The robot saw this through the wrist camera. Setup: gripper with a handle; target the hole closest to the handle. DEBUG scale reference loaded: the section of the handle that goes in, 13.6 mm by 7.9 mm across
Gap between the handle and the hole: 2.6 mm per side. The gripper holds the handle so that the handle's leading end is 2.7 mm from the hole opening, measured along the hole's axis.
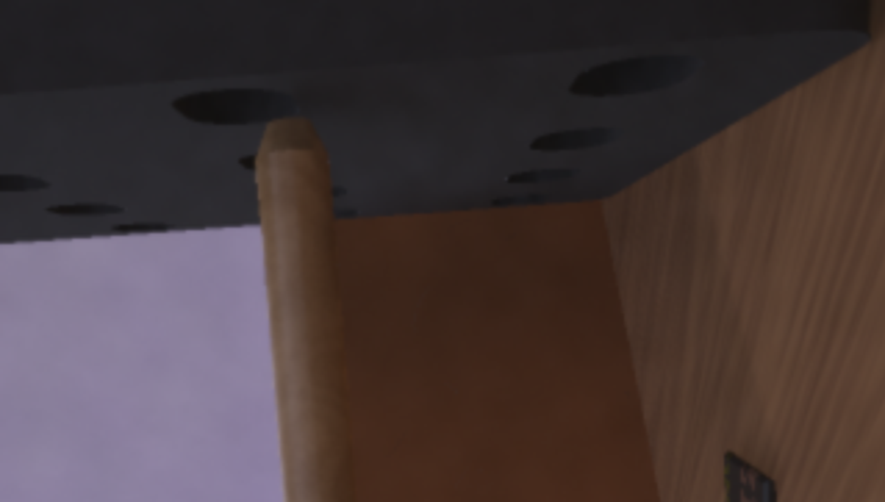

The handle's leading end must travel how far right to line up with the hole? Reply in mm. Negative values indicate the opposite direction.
-5.6
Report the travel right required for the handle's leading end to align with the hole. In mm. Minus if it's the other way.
-5.6
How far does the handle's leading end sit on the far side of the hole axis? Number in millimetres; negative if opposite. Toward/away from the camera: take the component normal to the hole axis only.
-1.6
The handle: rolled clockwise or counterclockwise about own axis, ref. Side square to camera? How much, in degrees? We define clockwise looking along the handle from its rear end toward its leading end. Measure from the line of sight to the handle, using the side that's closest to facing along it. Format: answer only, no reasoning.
0°
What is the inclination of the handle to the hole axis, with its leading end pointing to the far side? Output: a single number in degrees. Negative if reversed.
3
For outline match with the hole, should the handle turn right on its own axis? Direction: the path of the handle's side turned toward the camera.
No
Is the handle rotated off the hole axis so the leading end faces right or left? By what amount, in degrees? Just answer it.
0°
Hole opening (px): (237, 108)
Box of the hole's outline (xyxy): [171, 88, 299, 124]
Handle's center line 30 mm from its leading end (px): (311, 398)
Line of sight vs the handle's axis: 76°
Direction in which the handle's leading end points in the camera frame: [-0.08, -1.00, 0.00]
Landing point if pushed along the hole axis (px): (288, 102)
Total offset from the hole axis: 5.8 mm
